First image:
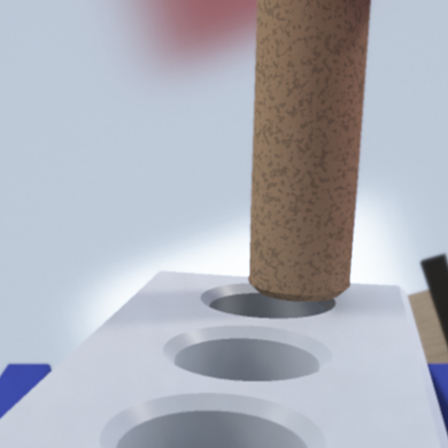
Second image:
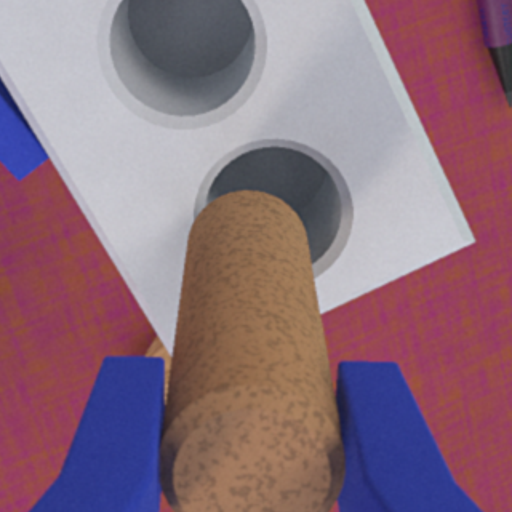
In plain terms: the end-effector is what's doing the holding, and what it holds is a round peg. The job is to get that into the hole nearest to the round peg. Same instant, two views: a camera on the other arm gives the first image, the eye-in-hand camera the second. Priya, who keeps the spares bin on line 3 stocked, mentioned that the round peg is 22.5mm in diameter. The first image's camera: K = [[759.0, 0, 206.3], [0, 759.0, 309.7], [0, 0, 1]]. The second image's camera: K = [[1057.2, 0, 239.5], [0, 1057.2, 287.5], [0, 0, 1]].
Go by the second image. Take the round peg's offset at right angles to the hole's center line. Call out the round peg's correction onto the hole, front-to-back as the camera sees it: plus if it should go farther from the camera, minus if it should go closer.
-5 mm

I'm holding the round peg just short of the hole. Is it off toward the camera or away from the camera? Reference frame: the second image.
It's off away from the camera.

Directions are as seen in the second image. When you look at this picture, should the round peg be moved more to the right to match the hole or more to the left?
right
